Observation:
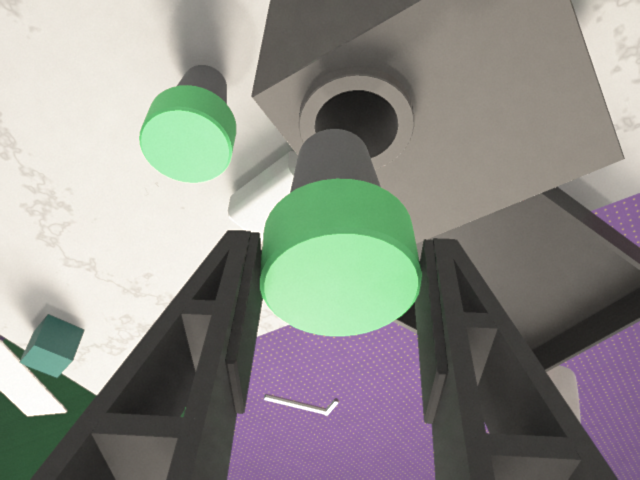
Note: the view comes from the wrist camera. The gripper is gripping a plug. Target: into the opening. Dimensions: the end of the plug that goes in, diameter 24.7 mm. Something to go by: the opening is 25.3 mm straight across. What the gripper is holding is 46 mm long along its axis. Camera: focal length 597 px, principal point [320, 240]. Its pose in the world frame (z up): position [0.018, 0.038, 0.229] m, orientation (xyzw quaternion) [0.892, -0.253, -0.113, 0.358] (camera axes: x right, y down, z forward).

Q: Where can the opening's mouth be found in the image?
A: [356, 127]
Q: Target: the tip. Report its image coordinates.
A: [333, 158]
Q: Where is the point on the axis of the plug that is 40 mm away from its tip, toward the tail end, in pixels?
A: [339, 267]
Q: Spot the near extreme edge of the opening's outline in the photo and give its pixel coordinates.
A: [356, 89]
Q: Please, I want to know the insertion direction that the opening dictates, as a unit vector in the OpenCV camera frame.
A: [0.02, -0.70, 0.72]
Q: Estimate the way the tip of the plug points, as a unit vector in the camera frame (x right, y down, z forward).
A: [-0.02, -0.69, 0.72]
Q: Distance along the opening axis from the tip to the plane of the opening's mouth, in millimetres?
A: 23 mm
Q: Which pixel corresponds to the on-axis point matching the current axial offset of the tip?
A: [358, 174]
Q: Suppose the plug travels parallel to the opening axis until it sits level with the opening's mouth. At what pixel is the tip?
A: [333, 111]
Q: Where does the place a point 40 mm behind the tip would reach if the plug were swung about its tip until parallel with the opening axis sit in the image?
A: [332, 267]
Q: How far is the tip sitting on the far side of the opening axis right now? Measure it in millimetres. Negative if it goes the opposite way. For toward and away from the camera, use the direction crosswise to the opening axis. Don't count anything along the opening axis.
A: -6
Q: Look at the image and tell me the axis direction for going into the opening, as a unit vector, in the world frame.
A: [0.00, 0.00, -1.00]
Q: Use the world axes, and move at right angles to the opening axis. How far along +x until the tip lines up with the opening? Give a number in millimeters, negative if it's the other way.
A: 3
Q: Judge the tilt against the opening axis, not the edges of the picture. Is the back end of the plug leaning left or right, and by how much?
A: Right, 2°
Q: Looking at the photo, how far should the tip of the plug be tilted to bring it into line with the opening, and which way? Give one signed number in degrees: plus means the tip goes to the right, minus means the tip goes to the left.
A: 2°
